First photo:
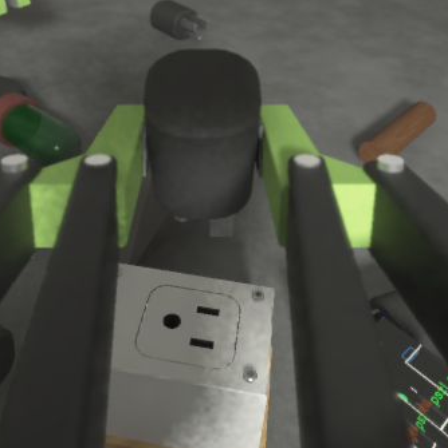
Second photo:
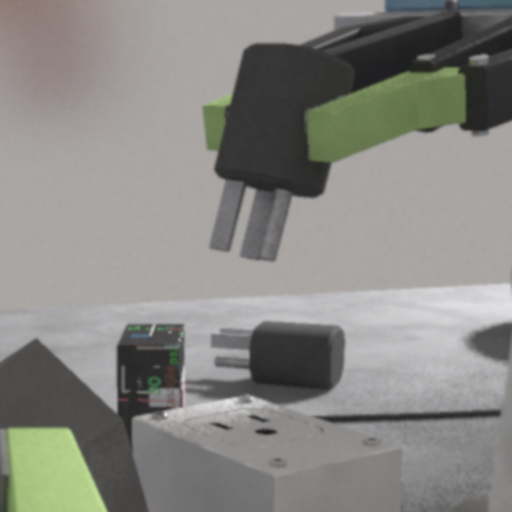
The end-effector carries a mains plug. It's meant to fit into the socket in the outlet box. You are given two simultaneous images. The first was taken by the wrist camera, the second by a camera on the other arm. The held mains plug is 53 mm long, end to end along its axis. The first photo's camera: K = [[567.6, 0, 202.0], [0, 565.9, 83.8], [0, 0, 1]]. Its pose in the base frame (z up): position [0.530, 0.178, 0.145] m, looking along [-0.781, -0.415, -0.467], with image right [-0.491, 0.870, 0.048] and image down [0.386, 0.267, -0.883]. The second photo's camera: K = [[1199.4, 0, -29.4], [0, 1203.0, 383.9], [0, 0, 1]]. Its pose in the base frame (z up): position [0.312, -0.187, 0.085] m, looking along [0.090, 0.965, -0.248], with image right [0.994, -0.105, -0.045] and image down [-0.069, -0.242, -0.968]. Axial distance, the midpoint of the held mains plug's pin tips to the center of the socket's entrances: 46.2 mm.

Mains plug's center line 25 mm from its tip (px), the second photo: (272, 164)
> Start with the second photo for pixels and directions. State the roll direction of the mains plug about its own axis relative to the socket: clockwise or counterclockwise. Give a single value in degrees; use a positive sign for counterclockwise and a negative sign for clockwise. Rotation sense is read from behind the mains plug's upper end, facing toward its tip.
+10
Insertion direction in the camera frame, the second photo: [0.04, 0.97, 0.25]
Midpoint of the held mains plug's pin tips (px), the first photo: (202, 215)
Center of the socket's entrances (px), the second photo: (251, 426)
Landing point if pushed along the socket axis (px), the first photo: (195, 324)
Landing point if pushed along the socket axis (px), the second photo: (246, 424)
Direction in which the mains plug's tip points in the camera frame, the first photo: [0.00, 0.71, 0.71]
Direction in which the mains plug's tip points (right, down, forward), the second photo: [-0.22, 0.97, 0.11]
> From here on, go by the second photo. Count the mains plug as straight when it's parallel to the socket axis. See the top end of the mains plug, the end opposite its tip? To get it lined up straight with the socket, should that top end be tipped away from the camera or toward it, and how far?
Toward the camera, 11 degrees.
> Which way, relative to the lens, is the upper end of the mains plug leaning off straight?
Away from the lens
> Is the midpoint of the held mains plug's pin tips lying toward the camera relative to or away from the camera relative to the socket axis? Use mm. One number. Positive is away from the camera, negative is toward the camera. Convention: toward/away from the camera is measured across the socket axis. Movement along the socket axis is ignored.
+2
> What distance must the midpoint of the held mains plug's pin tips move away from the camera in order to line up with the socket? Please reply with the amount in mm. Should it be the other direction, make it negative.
-2
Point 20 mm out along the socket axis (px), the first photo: (192, 279)
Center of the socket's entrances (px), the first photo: (189, 324)
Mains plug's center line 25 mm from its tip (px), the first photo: (202, 162)
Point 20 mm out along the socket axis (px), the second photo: (252, 355)
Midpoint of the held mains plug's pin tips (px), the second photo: (249, 257)
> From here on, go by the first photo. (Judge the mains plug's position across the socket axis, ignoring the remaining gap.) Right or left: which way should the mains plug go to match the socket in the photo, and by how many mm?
Left, 2 mm
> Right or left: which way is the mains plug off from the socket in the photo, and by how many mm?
Right, 2 mm
